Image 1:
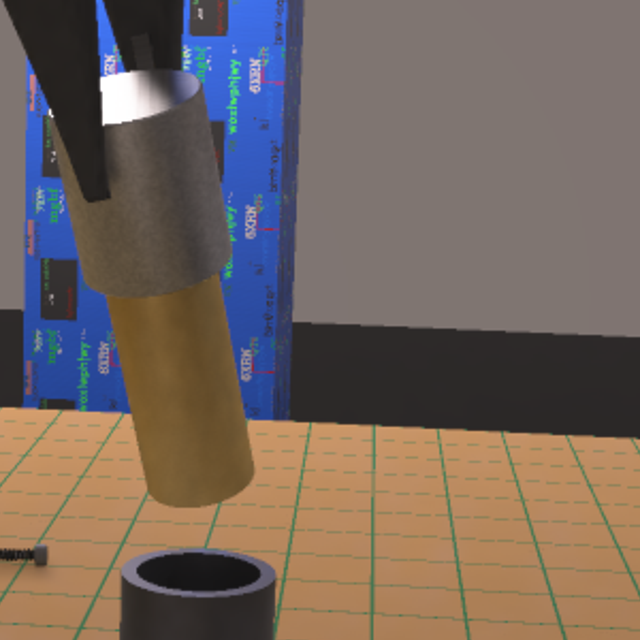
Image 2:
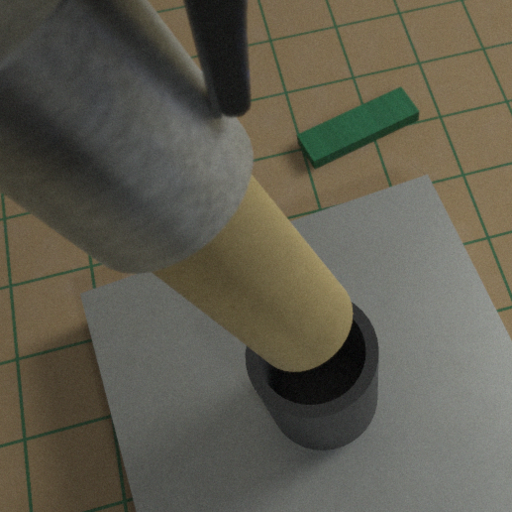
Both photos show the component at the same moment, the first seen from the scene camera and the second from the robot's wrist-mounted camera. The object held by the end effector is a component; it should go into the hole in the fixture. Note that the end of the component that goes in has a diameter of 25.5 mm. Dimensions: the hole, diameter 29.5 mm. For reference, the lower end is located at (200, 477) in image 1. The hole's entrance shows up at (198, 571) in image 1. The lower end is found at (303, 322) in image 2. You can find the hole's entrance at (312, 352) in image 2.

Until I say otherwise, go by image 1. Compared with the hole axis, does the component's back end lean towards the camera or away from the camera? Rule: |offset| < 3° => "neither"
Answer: Towards

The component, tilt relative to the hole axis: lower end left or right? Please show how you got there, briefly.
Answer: Lower end at (200, 477)
50 mm back along its center line: (162, 286)
If it were straight, that would be at (206, 265)
The difference has a component of 43.0 px left
At about 4.44 px/mm, that's 43.0 / 4.44 = 9.7 mm
Its back end leans asin(9.7 / 50) = 11° that way, so its lower end points right
=> Right

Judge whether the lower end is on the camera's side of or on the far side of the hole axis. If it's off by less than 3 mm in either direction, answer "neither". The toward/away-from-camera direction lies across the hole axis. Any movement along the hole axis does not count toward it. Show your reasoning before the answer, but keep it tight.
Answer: Image 1: lower end at (200, 477), hole at (198, 571)
Image 2: lower end at (303, 322), hole at (312, 352)
Let g be the gap along the axis, d the offset away from image 1's camera, and s the offset to the right in image 1
s ≈ -0.1 mm
In image 1 it looks 21.6 mm out along the axis: 0.95 g + 0.31 d = 21.6
In image 2 it looks -0.2 mm across the axis (right is positive): 1.0 d + 0.09 s = -0.2
Solving: g = 22.8 mm, d = -0.2 mm
=> neither
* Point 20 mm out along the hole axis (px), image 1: (201, 489)
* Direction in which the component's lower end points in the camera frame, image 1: [0.17, 0.89, 0.42]
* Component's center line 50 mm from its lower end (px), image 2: (185, 206)
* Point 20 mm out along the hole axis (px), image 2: (305, 326)
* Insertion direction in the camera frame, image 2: [-0.01, 0.37, 0.93]
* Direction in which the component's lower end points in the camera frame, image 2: [0.32, 0.42, 0.85]
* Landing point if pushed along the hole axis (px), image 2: (311, 351)
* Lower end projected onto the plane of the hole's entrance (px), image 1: (198, 571)

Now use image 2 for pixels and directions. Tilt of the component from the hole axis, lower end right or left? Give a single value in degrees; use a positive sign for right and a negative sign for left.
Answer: 17

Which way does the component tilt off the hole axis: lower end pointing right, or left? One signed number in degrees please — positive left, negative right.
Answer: -17
